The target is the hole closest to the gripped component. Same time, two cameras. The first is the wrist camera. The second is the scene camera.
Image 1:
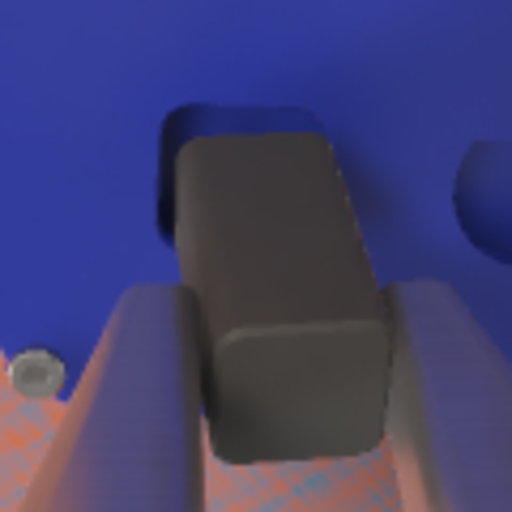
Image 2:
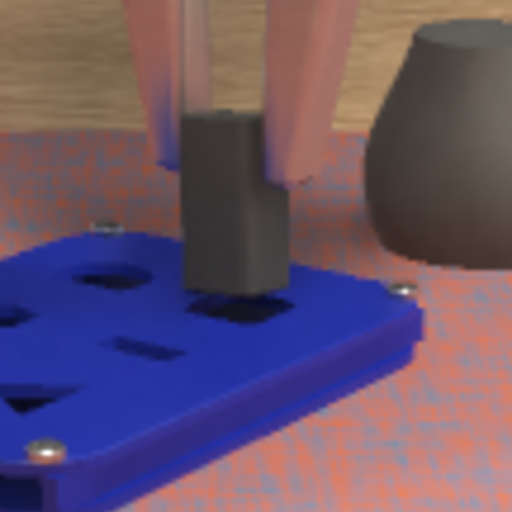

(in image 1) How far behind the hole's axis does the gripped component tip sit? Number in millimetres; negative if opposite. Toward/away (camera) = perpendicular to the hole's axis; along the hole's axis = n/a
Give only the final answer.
0.4
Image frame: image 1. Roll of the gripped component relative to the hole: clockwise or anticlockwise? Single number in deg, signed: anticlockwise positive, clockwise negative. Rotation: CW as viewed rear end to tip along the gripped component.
3
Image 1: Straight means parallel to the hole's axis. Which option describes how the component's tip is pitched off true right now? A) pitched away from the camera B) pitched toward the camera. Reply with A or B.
B
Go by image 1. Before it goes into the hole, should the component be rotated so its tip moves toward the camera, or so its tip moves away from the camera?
It should be rotated so its tip moves away from the camera.
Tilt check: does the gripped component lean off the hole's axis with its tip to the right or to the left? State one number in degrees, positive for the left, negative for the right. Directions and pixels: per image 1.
4
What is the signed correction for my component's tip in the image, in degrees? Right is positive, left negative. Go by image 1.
4°
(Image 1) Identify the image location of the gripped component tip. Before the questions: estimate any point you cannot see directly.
(252, 196)
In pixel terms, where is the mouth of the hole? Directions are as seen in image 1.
(239, 180)
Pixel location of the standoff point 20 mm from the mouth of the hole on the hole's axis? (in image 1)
(250, 278)
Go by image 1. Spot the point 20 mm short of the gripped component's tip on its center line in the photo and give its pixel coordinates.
(283, 321)
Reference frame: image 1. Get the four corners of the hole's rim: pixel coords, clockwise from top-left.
(163, 104), (325, 110), (312, 253), (156, 248)
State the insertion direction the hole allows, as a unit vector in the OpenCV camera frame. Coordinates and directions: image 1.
[0.00, -0.31, 0.95]
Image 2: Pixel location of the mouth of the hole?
(240, 306)
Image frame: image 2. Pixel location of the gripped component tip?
(236, 289)
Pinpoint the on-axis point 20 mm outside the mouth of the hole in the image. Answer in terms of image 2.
(239, 196)
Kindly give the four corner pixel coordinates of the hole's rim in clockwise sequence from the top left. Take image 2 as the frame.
(178, 309), (230, 288), (302, 303), (251, 325)
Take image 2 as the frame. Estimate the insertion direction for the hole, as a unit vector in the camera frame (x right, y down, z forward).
[-0.04, 0.91, 0.41]
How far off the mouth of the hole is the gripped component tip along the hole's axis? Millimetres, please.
2.9 mm
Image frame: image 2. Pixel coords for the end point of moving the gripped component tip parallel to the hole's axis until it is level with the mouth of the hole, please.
(236, 305)
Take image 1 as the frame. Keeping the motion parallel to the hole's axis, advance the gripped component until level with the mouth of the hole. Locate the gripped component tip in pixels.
(251, 183)
